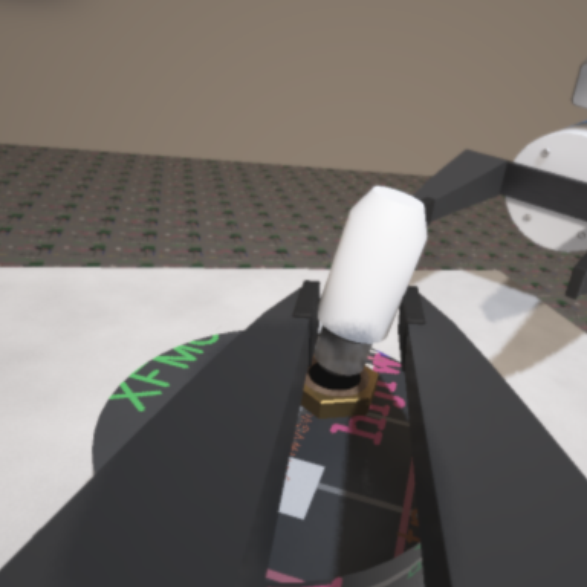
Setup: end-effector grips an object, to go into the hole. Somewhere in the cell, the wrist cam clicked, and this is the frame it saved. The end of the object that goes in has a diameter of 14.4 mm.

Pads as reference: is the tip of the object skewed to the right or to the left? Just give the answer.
left
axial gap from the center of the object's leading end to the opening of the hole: 3 mm
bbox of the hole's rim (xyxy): [308, 360, 361, 391]
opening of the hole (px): x=334, y=374
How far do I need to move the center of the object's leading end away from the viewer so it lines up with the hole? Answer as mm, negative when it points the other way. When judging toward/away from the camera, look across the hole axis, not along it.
-1
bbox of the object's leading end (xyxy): [318, 353, 353, 376]
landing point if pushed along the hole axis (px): x=335, y=372
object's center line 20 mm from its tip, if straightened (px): x=346, y=299
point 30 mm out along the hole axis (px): x=349, y=274
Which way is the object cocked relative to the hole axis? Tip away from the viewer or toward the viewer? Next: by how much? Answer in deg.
0°
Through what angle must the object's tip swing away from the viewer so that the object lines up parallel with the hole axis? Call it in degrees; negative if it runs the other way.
0
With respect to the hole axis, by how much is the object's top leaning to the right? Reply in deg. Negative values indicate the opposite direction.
10
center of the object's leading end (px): x=336, y=364
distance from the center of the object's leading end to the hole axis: 1 mm
